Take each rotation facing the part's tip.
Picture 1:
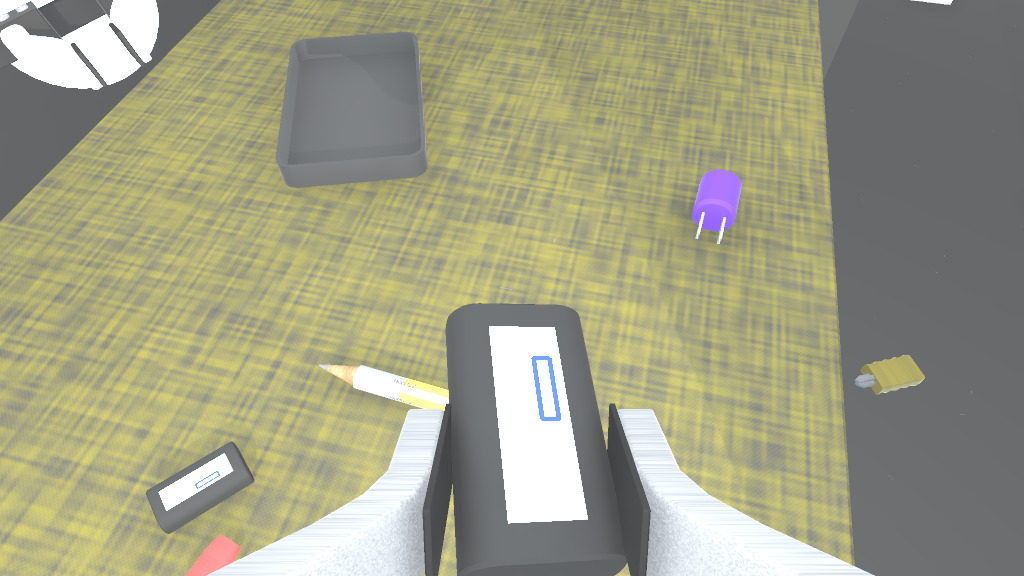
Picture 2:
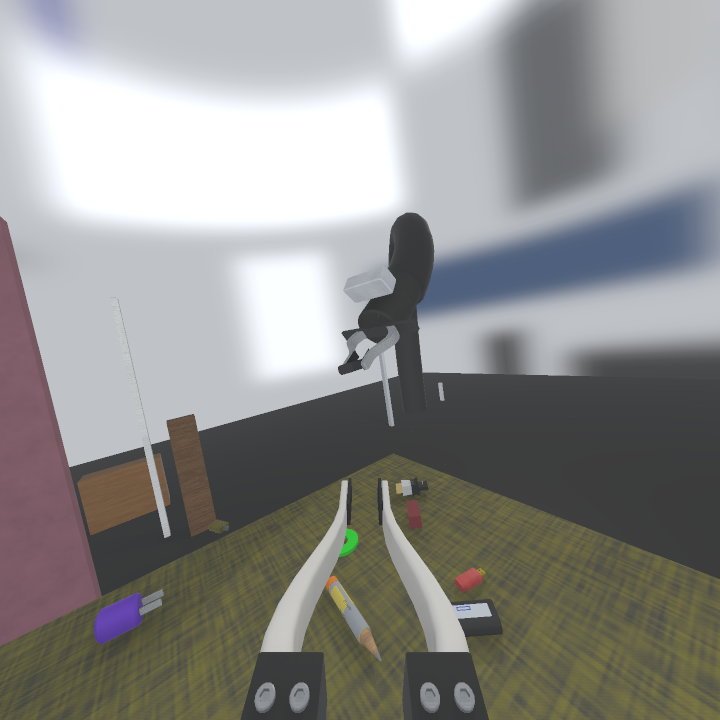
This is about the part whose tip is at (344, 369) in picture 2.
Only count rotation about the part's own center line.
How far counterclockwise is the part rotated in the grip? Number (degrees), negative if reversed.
10
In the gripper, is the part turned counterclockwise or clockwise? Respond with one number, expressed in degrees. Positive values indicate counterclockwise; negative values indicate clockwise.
10
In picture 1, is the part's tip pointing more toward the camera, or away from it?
Away
